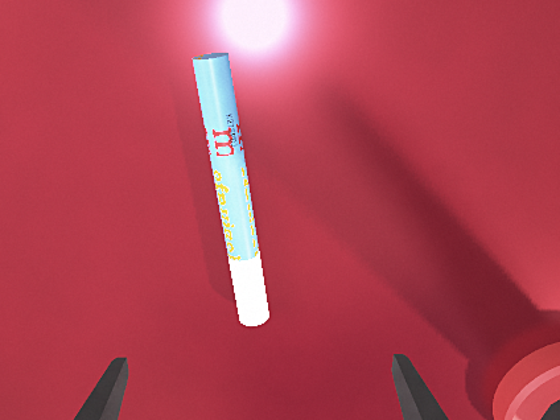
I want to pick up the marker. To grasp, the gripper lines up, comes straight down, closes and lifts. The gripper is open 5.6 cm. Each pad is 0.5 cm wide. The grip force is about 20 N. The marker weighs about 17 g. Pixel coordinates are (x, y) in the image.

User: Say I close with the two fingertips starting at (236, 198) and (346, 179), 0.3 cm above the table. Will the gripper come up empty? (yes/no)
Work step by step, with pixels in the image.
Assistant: Way in: a finger hits the marker at (235, 213).
Answer: yes
